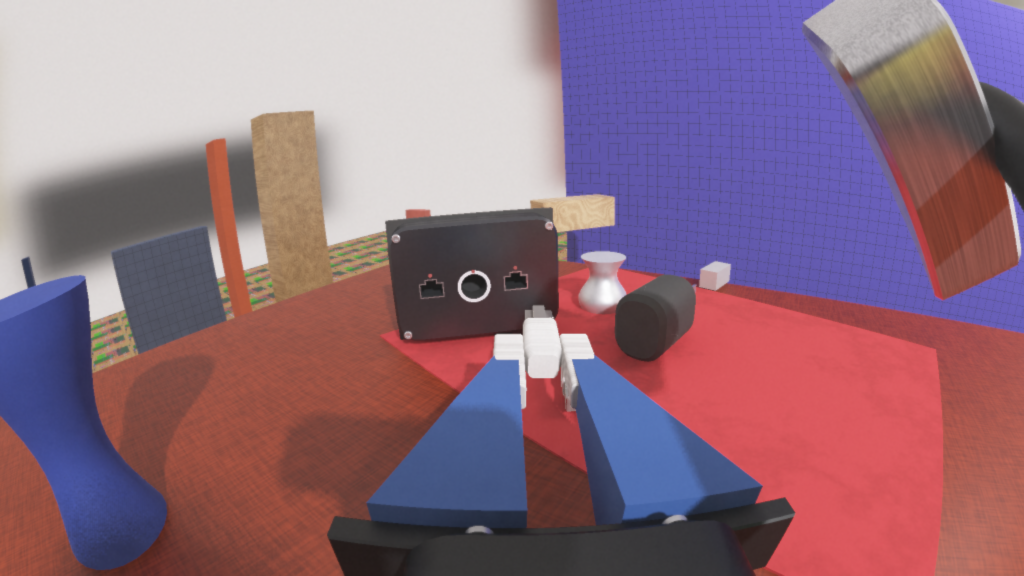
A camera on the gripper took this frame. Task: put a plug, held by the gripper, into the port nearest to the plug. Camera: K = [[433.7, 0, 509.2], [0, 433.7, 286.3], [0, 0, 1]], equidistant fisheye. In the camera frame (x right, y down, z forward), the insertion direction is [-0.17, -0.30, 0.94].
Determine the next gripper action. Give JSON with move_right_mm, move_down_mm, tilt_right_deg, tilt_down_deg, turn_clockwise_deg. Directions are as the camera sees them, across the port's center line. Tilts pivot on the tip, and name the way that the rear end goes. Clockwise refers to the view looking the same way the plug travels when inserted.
{"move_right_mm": -0.2, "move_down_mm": 0.3, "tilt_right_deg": 11, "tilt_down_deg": 0, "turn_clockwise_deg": -3}
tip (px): [538, 316]
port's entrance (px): [515, 282]
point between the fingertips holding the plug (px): [540, 344]
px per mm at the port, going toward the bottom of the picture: 1.7
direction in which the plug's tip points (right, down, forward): [0.02, -0.31, 0.95]
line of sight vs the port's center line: 20°
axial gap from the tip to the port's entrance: 53.9 mm
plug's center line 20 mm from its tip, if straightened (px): [549, 334]
